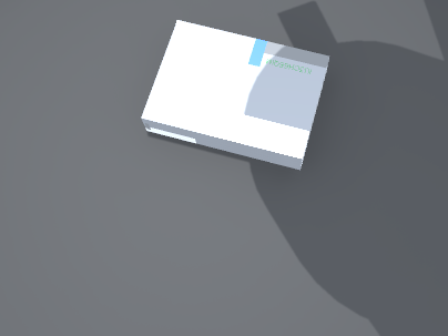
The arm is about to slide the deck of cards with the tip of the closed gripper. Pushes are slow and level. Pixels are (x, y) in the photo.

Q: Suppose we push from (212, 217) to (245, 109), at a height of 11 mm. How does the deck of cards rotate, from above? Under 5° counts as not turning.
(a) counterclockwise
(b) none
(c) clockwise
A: a
